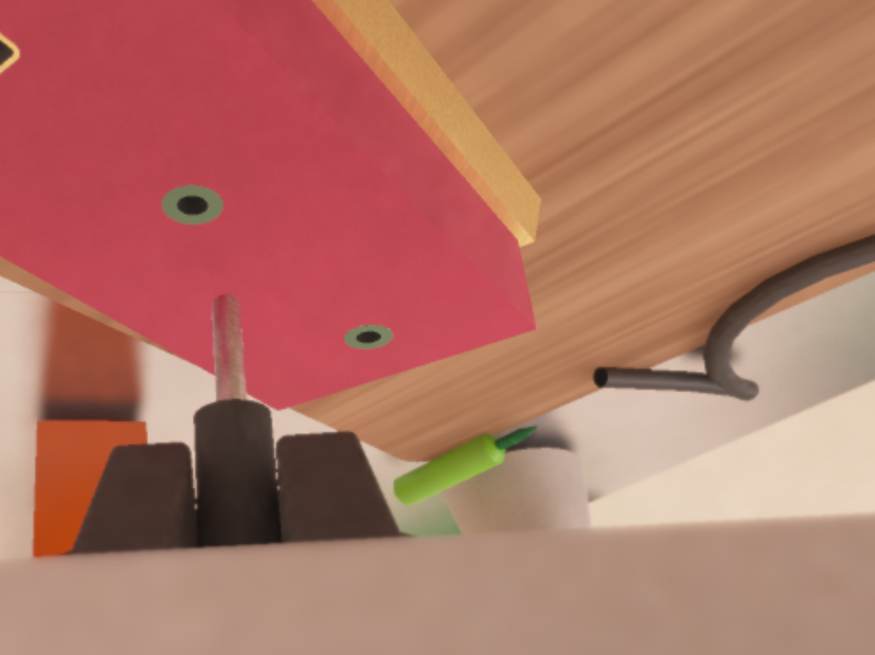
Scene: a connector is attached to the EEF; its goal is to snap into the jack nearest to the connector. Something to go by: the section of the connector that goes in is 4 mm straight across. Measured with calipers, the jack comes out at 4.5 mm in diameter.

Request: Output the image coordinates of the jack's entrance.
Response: (192, 205)

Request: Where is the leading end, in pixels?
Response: (225, 299)

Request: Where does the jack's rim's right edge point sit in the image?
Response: (208, 205)

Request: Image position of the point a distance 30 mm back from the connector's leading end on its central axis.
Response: (237, 506)

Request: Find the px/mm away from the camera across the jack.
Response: 4.4

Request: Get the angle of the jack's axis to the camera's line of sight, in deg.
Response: 51 degrees

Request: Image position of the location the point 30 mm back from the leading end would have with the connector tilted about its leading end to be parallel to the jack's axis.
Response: (224, 508)

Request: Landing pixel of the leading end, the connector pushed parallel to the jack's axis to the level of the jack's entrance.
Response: (225, 222)

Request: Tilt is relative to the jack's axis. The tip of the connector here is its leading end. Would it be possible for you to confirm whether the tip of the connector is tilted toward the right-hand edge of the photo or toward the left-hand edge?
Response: It is tilted toward the left-hand edge.

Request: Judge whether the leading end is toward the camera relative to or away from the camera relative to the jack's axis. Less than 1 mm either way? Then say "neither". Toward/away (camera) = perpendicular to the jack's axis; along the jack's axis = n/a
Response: away

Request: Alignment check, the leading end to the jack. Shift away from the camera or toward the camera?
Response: toward

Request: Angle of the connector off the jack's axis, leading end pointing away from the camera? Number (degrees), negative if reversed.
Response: 1
